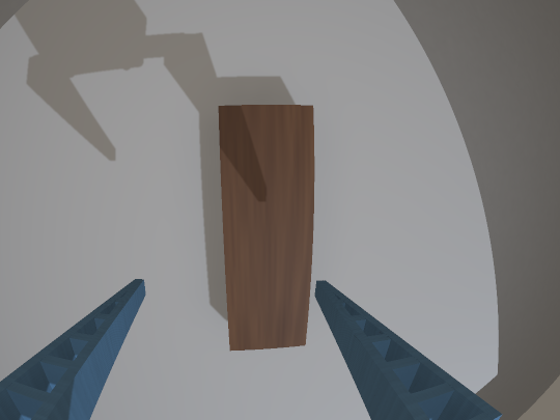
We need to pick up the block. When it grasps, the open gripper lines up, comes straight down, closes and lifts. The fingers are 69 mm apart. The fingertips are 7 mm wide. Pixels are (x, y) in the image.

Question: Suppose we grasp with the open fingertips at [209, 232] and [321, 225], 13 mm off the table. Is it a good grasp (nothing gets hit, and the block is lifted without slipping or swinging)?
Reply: Yes.
